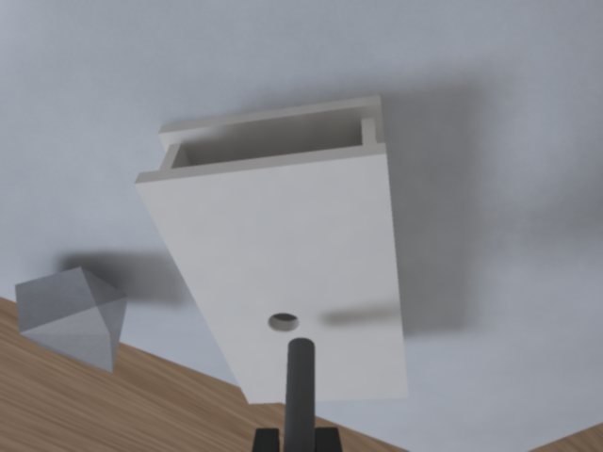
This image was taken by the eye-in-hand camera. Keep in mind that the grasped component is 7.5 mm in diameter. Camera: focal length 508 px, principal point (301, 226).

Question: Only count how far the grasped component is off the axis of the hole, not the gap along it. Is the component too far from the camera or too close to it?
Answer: Too close to the camera, by 1.3 mm.
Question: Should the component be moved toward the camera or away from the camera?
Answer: away from the camera
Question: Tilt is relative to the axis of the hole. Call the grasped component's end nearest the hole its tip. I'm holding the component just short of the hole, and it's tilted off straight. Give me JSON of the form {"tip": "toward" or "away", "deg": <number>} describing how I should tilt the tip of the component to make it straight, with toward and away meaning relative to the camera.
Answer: {"tip": "toward", "deg": 3}
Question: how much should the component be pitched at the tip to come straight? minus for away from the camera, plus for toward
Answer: +3°
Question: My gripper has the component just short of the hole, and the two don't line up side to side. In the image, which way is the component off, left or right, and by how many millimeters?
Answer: Right, 5.4 mm
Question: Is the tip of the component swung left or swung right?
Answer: It's swung left.
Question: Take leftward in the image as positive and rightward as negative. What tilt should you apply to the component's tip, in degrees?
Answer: -2°
